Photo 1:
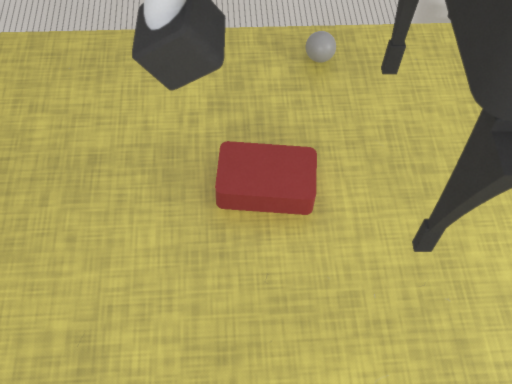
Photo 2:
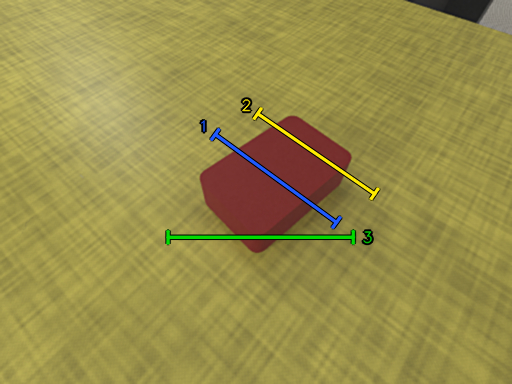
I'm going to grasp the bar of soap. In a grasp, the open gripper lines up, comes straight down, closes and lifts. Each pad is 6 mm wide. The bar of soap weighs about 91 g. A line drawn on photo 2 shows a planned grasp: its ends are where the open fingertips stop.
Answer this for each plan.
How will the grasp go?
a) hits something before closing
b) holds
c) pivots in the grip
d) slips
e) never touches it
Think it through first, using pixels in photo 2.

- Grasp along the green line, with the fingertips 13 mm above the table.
Open fingertips: [168, 237] and [353, 237]
Way in: clear.
The fingers overlap it by 12 mm from their tips.
They meet a corner or a slope.
That's too steep for friction to hold.
Answer: d
